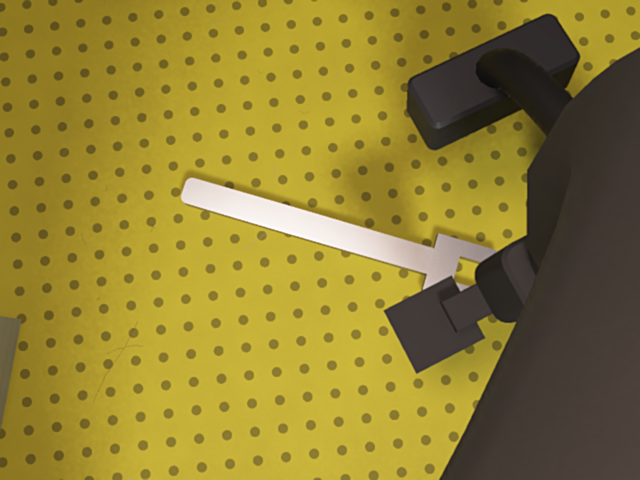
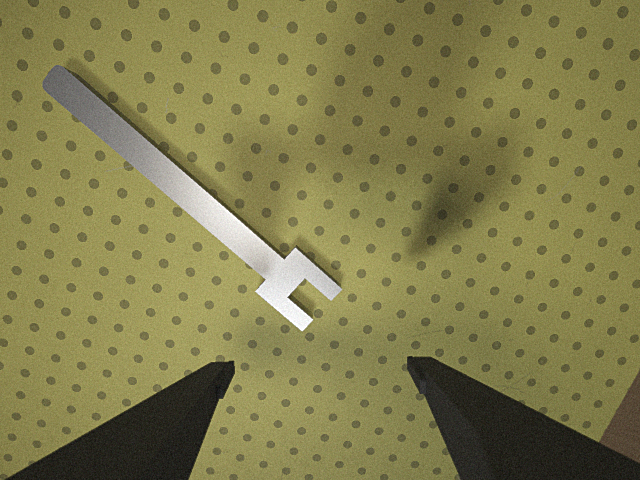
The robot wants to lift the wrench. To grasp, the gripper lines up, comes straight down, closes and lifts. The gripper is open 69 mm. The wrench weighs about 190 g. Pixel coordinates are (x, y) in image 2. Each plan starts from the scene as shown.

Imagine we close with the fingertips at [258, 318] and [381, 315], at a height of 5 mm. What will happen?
It slips out as the fingers close.

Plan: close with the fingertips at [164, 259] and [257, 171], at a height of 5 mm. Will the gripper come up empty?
No

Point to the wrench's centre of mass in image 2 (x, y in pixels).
[210, 210]

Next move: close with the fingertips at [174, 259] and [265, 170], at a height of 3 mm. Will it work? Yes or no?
Yes

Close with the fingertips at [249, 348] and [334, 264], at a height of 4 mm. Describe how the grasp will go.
It's held firmly, and lifts cleanly.

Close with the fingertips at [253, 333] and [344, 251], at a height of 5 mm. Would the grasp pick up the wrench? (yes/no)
yes
